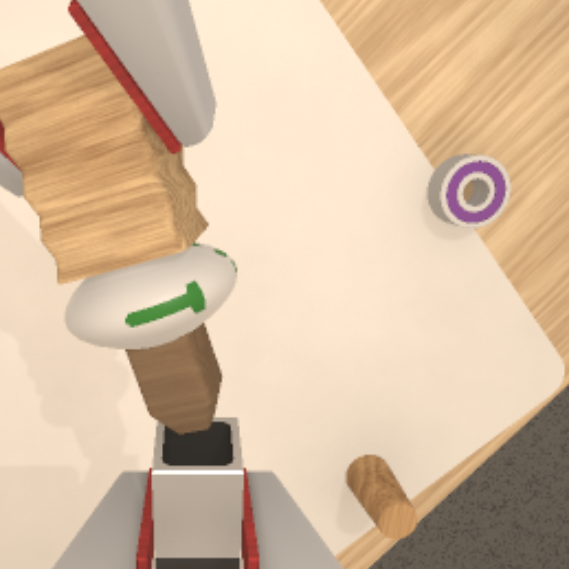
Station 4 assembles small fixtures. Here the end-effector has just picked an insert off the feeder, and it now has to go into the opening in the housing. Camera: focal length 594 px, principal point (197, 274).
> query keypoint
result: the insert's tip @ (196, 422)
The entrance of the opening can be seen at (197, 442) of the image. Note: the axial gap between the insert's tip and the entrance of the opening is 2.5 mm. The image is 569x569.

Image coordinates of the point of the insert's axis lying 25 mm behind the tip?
(159, 317)

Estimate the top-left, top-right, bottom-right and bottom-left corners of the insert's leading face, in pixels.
(184, 416), (216, 410), (209, 428), (176, 434)

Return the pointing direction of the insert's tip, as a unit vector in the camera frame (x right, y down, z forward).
[0.31, 0.93, 0.22]

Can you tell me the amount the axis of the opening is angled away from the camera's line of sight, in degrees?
52.3

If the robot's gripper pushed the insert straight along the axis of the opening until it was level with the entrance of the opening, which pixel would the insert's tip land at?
(196, 432)

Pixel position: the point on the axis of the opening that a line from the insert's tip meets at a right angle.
(197, 432)

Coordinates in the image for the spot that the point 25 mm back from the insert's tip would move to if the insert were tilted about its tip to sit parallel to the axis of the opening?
(196, 318)

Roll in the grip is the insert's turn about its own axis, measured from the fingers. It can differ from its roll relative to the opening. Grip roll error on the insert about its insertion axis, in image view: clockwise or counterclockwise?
counterclockwise

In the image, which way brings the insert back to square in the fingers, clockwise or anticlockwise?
clockwise

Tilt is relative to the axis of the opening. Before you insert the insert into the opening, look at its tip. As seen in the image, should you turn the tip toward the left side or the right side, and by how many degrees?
The left side, 17.9 degrees

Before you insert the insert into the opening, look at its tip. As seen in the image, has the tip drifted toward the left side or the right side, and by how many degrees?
The right side, 17.9 degrees

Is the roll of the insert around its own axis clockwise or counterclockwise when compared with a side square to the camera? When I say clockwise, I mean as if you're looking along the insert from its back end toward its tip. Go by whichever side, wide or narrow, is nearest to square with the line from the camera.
clockwise

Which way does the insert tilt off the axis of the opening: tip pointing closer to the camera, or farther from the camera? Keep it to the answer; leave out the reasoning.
closer

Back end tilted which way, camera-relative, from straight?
Away from the camera.

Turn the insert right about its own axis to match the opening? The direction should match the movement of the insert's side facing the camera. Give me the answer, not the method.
yes

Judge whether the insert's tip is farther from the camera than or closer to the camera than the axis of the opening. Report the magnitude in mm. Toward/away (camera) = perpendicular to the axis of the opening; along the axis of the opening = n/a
4 mm farther

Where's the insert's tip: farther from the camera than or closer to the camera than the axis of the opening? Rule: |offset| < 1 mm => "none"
farther

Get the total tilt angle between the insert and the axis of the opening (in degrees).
19.7
